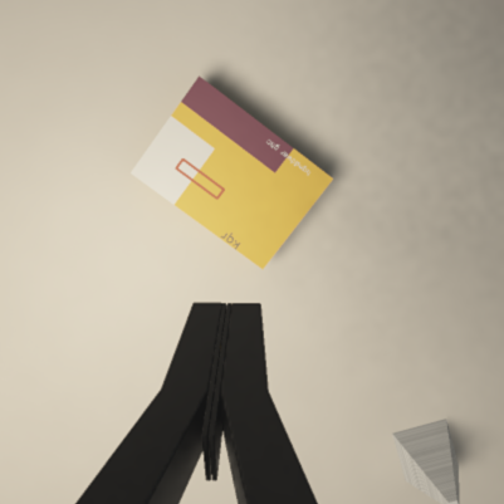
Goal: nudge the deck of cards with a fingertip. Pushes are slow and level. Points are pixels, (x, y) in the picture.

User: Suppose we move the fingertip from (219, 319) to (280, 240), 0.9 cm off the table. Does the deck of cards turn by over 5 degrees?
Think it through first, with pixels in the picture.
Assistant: In the picture, it goes mostly up.
The center of mass is at (233, 174).
The push's line passes right of the center of mass.
Pushing up, right of the center of mass, turns it counterclockwise.
Answer: Yes.
